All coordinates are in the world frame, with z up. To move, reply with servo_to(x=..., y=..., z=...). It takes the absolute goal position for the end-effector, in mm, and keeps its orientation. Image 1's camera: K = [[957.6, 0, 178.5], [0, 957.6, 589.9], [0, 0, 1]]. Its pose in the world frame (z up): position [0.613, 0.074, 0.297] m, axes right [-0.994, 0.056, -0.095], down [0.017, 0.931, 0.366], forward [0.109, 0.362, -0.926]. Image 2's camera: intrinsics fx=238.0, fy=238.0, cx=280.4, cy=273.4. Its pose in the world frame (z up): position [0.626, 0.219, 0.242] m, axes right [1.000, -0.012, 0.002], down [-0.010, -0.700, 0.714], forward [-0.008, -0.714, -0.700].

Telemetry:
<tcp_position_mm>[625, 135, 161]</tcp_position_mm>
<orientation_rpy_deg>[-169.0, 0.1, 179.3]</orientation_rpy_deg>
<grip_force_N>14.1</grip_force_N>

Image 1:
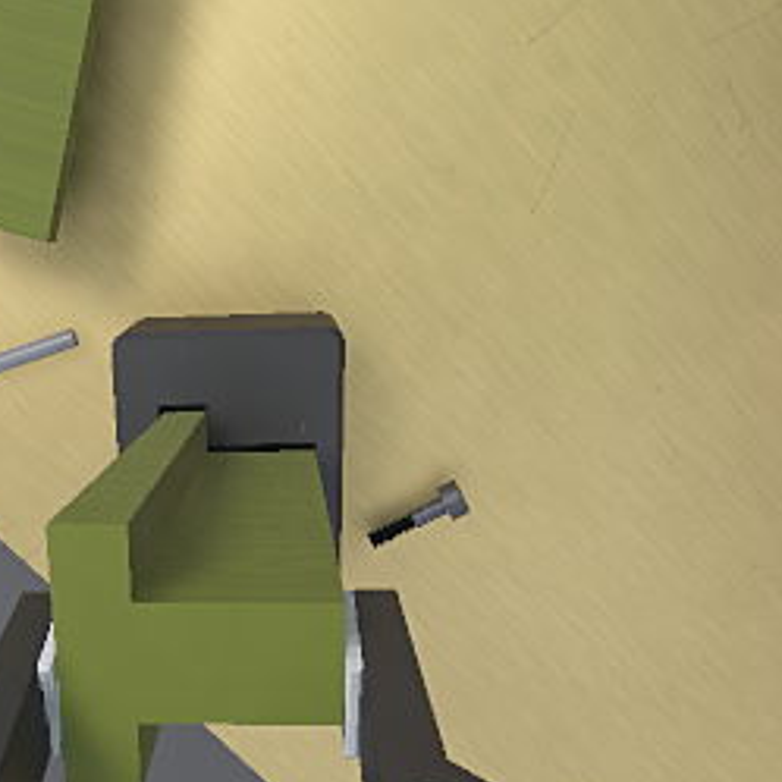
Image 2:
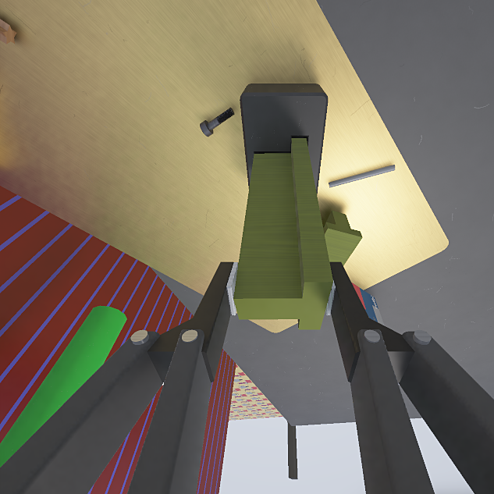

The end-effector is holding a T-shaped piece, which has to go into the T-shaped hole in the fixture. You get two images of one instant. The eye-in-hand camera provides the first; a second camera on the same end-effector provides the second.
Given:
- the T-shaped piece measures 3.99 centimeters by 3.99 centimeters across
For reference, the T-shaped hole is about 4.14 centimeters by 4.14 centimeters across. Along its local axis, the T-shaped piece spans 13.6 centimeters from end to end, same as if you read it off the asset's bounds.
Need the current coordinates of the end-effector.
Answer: [625, 135, 161]
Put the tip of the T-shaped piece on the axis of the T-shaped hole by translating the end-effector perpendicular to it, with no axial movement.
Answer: servo_to(x=626, y=134, z=161)
